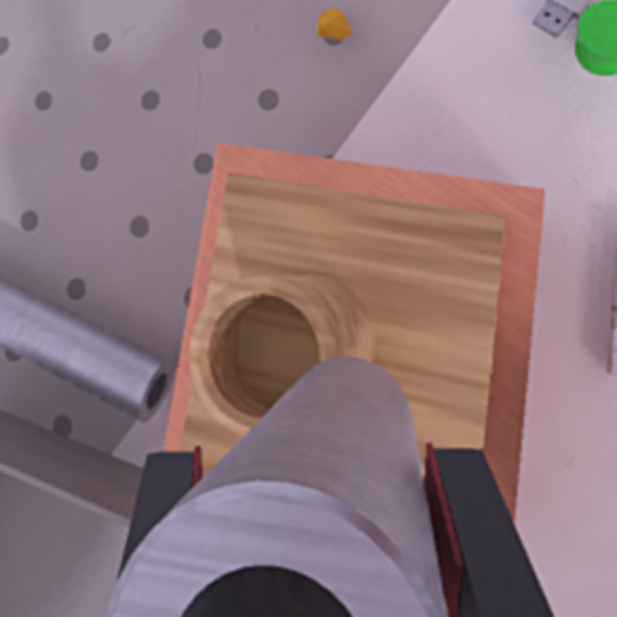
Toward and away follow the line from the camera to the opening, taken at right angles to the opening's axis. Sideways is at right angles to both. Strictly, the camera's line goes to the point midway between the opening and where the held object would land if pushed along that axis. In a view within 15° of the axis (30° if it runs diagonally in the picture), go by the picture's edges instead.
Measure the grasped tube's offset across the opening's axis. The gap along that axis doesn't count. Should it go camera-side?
No.
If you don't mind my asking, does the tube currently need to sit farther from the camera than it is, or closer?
farther
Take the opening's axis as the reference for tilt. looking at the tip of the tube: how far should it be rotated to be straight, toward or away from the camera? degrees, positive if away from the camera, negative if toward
-8.4°
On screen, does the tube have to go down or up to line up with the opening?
Up
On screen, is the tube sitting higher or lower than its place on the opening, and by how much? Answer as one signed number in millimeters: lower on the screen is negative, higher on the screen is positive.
-21.2 mm
